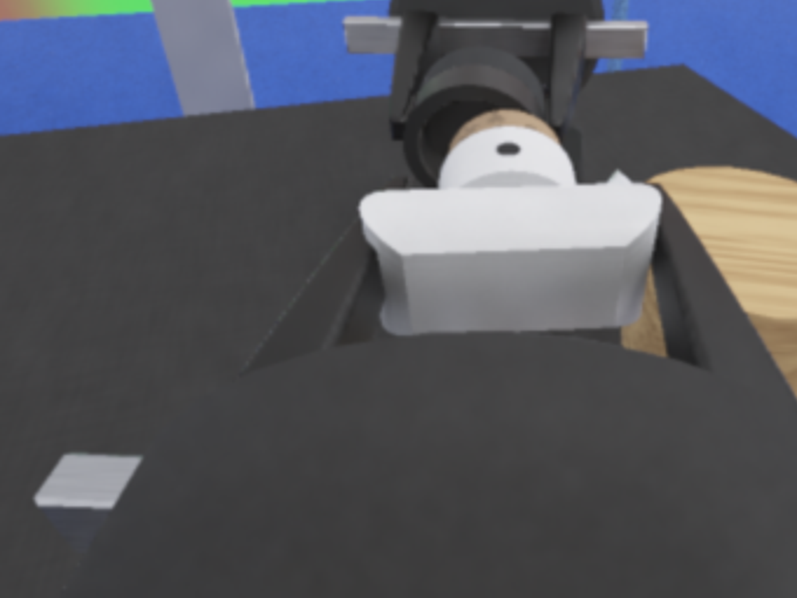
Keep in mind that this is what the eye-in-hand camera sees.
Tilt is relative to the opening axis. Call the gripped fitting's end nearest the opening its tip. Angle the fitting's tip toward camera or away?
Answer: away
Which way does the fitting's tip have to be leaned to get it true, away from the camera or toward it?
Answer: Away
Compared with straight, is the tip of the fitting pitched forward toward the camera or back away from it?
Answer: The tip is pitched forward toward the camera.
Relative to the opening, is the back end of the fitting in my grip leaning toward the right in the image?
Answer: Yes
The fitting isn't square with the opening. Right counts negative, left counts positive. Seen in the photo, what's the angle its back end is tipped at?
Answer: -6°
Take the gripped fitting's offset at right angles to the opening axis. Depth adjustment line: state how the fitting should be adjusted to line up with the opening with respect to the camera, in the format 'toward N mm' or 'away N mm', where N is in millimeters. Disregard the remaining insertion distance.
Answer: away 4.9 mm
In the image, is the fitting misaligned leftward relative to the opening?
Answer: No
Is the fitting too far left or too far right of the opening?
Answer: right
